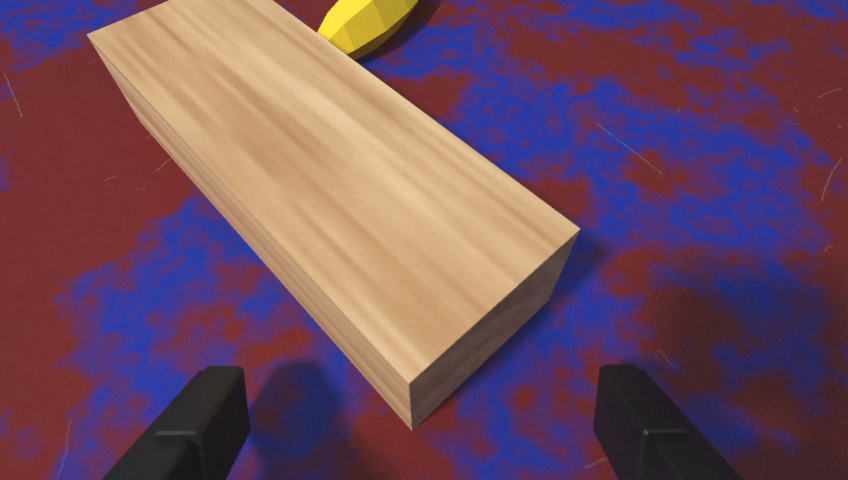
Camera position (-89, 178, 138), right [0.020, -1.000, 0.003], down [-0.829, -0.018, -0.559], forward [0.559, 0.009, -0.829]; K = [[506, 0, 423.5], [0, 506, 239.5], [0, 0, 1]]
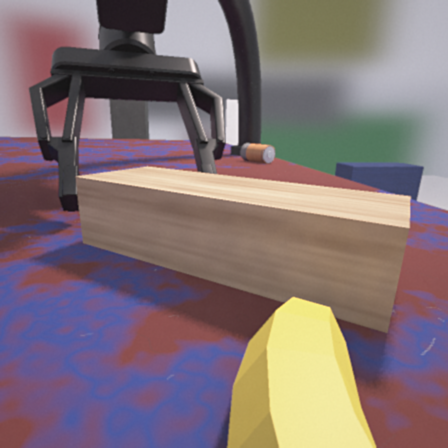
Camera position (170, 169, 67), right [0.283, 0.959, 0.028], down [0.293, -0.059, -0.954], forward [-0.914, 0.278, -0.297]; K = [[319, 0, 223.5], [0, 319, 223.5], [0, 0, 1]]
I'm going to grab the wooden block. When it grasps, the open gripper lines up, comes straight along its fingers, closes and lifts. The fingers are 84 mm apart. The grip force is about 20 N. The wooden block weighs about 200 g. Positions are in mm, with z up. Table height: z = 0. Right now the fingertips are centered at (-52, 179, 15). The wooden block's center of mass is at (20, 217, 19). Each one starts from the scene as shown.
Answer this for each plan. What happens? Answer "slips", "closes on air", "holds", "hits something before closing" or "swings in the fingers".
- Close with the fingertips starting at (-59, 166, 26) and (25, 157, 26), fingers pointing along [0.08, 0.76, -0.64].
slips
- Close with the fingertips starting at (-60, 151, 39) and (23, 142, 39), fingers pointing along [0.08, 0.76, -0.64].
slips
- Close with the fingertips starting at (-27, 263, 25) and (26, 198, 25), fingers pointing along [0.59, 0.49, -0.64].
hits something before closing
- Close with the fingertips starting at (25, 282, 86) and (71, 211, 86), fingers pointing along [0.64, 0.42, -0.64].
closes on air
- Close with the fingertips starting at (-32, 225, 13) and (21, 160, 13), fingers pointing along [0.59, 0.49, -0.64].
holds
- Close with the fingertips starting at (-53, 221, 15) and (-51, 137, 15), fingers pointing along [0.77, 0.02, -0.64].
slips
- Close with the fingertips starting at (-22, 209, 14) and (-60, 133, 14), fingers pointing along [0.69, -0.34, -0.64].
hits something before closing
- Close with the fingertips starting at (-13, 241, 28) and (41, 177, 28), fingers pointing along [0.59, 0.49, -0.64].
holds
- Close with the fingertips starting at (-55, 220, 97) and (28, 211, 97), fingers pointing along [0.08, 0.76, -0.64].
closes on air
